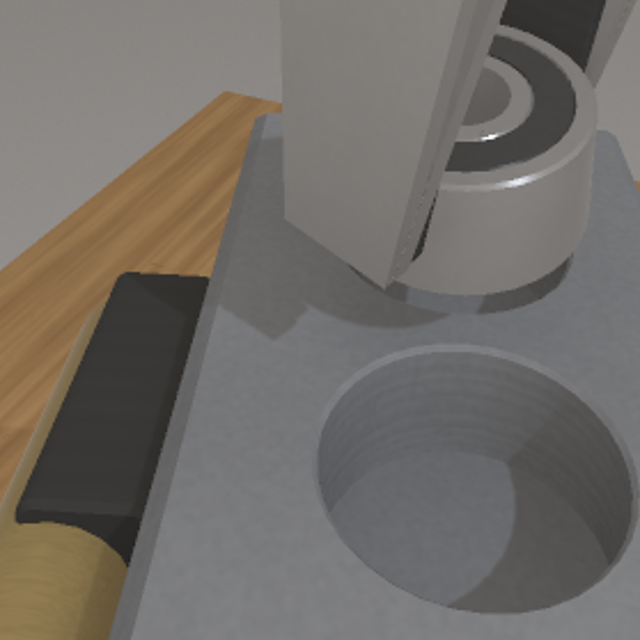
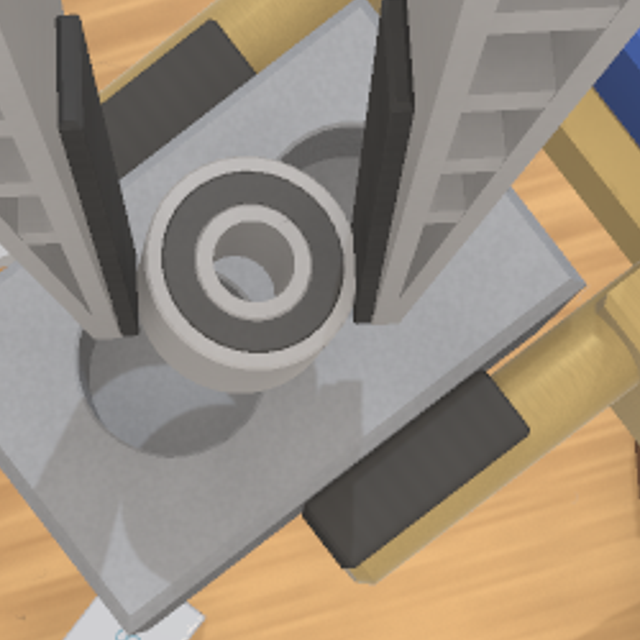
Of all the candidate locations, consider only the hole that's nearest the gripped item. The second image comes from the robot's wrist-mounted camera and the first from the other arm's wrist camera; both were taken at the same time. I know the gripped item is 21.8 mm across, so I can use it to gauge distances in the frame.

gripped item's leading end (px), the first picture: (457, 192)
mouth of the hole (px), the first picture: (452, 233)
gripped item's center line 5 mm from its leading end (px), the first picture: (458, 146)
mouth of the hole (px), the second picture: (171, 359)
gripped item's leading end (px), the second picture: (236, 293)
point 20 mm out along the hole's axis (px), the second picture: (157, 320)
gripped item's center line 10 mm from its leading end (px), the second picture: (253, 263)
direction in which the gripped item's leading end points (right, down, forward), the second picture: [-0.17, 0.07, 0.98]
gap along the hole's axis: 10 mm
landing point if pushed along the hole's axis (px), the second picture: (238, 315)
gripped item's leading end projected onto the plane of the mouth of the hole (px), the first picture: (450, 296)

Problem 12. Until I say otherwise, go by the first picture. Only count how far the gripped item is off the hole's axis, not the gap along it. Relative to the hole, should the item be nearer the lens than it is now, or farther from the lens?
Farther

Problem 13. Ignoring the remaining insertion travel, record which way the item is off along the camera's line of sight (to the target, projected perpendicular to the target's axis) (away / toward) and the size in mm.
Toward, 9 mm

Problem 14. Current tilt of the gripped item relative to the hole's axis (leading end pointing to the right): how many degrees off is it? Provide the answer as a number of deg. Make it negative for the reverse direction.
2

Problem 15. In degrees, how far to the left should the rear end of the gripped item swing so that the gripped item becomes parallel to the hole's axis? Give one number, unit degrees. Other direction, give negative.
-2

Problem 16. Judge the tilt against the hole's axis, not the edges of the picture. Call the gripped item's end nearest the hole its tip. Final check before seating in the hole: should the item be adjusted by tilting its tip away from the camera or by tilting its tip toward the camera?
It should be adjusted by tilting its tip 11° toward the camera.

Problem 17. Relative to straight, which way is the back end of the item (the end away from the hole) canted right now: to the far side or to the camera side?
Camera side

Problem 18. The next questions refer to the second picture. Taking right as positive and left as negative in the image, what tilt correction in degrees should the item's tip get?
10°

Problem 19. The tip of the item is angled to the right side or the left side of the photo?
It is angled to the left side.

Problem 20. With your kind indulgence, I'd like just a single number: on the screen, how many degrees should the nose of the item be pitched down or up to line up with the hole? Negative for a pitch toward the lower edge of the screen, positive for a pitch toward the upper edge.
+4°

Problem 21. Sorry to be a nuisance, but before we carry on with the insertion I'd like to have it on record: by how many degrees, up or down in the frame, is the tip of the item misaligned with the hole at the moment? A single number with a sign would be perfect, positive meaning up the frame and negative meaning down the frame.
-4°
